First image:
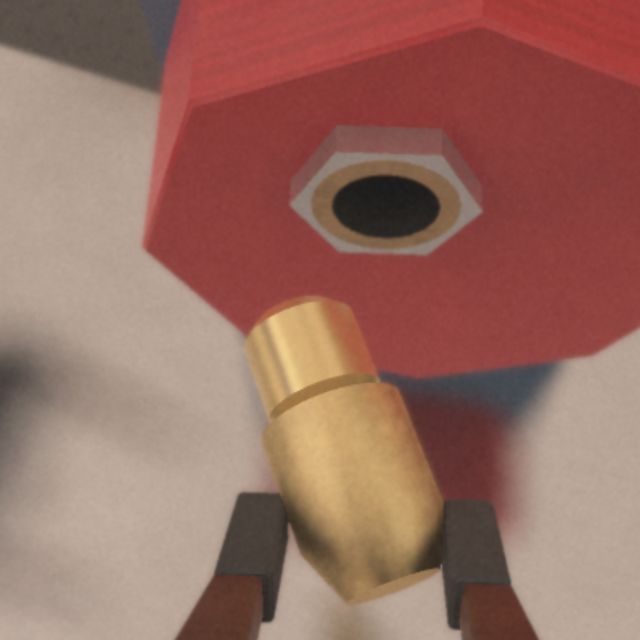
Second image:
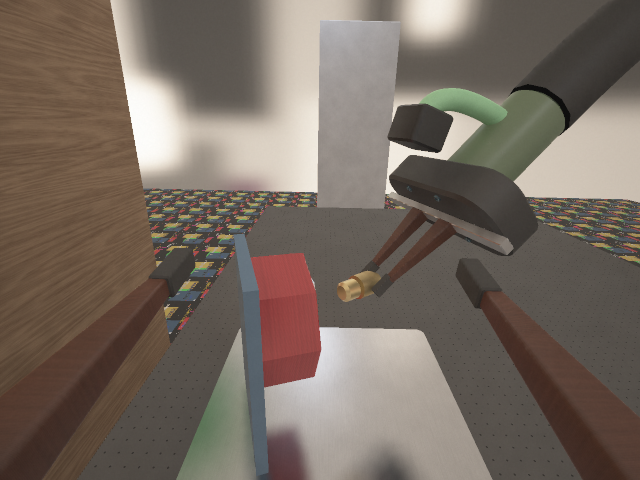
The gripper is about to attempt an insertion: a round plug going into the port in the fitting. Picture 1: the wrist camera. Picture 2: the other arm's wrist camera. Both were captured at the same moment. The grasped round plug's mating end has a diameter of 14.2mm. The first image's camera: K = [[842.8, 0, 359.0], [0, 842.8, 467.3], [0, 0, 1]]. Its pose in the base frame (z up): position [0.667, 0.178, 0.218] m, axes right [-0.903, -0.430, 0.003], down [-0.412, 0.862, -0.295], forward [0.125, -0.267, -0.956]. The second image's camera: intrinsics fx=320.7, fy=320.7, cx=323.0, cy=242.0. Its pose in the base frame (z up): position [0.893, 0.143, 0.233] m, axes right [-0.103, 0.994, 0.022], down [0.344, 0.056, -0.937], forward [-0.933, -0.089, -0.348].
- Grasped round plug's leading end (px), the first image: [293, 318]
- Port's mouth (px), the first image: [385, 208]
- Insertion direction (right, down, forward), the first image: [0.04, -0.95, 0.29]
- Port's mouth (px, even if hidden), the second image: [311, 292]
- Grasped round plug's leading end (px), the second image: [341, 293]
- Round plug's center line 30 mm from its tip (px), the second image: [371, 281]
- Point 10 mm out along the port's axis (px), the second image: [325, 291]
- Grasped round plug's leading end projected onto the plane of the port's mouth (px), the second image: [316, 296]
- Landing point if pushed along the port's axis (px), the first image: [302, 191]
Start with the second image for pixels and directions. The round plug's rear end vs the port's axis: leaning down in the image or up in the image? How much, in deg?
Up, 10 degrees
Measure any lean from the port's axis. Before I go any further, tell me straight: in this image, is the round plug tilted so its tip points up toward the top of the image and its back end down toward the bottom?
No
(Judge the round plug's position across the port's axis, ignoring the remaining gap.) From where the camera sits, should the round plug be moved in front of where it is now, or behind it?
behind
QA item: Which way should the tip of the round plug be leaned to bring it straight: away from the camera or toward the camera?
The tip should be leaned 19° away from the camera.
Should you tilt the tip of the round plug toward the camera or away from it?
away
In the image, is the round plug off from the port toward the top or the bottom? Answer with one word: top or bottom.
bottom
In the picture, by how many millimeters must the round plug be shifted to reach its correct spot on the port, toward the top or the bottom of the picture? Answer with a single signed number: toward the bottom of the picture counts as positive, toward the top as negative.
-2.9 mm
